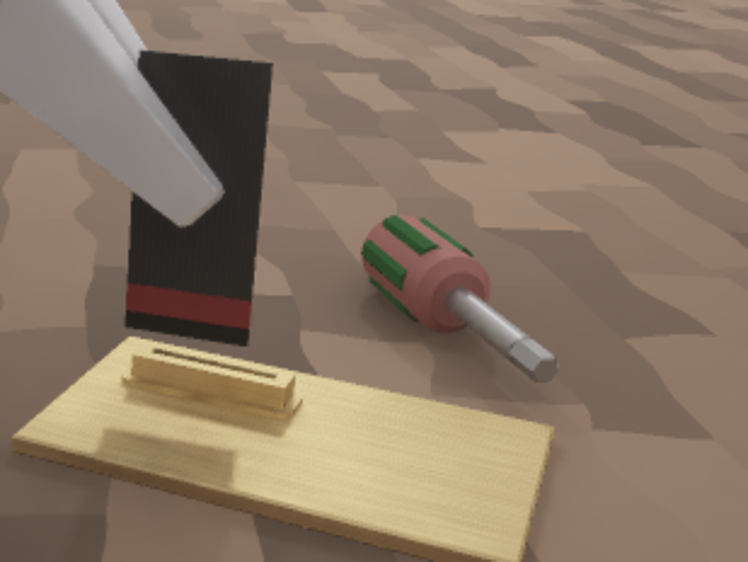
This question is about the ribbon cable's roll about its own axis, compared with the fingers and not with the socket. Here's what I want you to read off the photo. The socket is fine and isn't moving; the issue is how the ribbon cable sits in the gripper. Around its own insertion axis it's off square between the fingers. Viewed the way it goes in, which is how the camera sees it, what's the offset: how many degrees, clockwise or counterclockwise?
4.0 degrees clockwise

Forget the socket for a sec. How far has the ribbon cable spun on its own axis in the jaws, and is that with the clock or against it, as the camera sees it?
4.0 degrees with the clock

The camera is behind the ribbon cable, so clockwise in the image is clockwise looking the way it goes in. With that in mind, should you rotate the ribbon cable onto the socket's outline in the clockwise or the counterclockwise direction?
Rotate it in the clockwise direction.

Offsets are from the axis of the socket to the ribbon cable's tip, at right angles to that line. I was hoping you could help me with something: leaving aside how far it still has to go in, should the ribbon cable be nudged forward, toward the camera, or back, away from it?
back

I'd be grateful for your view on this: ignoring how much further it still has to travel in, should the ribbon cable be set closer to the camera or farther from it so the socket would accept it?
farther

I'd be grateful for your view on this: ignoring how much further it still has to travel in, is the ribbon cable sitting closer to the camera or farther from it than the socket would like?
closer

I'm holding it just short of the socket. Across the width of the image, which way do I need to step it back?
To the right.
